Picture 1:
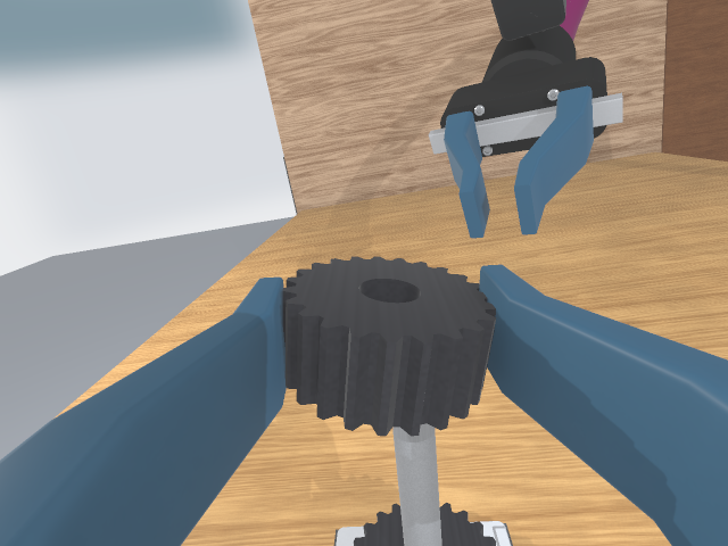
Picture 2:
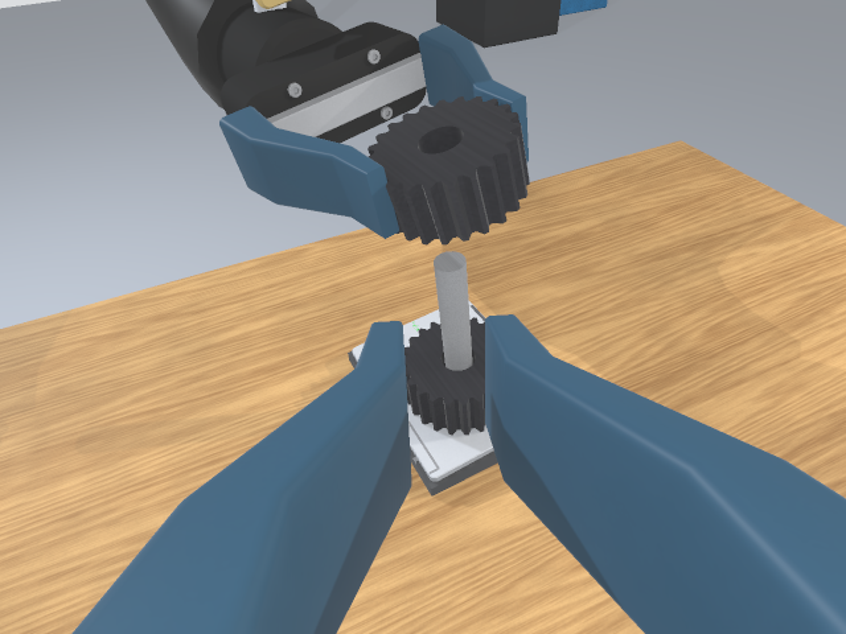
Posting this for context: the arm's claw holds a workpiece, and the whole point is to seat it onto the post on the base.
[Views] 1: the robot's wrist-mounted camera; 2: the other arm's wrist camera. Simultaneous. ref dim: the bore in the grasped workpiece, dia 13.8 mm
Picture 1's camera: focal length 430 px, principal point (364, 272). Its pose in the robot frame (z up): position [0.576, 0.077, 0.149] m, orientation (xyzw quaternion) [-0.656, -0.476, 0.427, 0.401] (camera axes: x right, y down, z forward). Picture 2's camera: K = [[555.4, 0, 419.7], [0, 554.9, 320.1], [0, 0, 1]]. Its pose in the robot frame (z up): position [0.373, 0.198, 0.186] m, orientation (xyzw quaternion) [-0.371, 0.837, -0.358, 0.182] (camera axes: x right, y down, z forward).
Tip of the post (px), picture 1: (413, 427)
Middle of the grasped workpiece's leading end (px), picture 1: (382, 367)
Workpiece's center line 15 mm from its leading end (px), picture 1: (387, 310)
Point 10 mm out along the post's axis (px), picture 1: (411, 395)
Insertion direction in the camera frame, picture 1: [0.10, 0.94, 0.32]
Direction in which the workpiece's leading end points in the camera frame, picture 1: [-0.07, 0.93, 0.35]
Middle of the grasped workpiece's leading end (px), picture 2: (455, 194)
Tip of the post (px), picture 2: (449, 261)
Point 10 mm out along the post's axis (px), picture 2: (447, 237)
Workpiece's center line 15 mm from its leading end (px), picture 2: (444, 154)
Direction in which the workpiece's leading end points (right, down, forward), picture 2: [0.27, 0.64, 0.72]
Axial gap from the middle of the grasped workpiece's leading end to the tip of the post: 21.5 mm
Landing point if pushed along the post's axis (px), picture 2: (459, 248)
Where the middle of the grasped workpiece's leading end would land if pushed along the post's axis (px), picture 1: (389, 440)

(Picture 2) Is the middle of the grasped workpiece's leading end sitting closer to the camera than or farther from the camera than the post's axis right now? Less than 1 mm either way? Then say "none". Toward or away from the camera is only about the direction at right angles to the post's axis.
Farther

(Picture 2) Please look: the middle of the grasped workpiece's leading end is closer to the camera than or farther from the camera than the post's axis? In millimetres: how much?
6.8 mm farther

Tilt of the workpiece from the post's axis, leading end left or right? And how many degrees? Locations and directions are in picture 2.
9 degrees right

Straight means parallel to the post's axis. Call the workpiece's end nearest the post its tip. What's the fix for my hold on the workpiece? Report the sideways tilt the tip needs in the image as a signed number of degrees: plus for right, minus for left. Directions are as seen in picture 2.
-9°

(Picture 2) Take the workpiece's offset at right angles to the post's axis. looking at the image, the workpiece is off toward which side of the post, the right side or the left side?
the right side

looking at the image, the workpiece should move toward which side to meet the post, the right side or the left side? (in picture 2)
the left side

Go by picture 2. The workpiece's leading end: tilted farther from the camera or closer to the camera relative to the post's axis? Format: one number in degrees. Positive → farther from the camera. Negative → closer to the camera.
4
